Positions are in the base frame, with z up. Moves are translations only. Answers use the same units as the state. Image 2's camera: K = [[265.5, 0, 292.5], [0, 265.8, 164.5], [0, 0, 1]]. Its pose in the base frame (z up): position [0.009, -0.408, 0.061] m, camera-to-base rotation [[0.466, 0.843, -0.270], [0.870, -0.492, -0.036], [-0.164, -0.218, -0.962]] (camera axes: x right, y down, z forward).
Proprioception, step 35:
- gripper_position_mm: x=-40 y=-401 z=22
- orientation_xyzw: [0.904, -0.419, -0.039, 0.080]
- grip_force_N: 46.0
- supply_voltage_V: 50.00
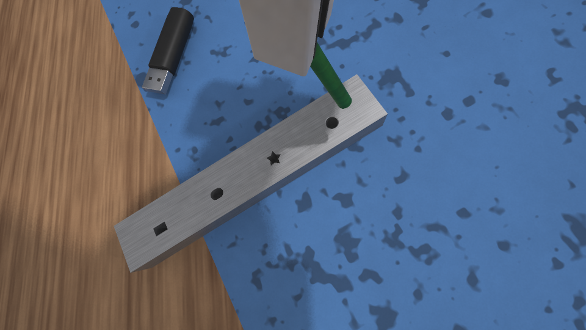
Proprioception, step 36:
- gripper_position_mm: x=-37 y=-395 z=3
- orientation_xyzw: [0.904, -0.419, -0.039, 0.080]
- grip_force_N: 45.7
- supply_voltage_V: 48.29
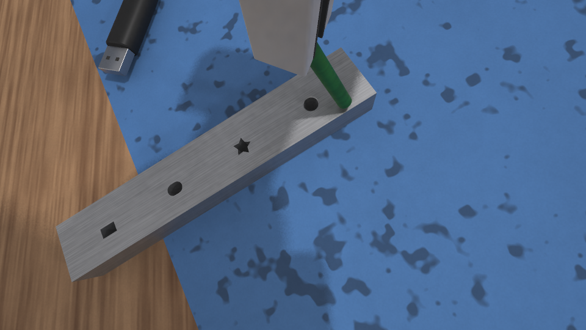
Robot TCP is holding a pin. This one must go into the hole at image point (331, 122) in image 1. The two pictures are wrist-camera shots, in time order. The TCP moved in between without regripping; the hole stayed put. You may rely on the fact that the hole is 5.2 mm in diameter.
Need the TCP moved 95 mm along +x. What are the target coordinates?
x=58 y=-395 z=3
